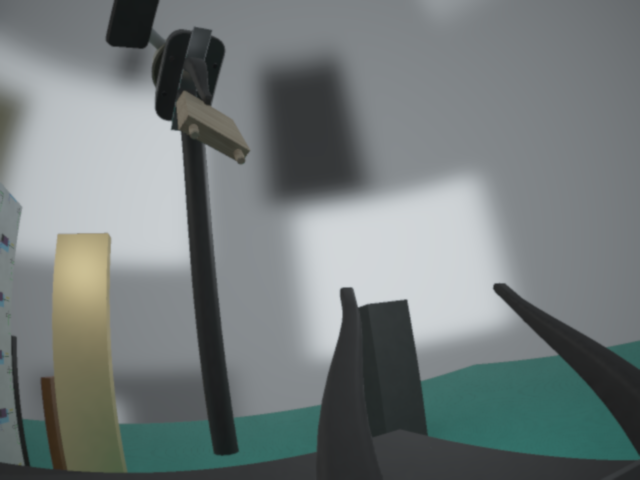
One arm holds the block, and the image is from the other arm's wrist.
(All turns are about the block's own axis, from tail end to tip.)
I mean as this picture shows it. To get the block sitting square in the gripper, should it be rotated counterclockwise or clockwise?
Counterclockwise
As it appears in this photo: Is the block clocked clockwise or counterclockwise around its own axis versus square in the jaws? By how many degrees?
21.6° clockwise
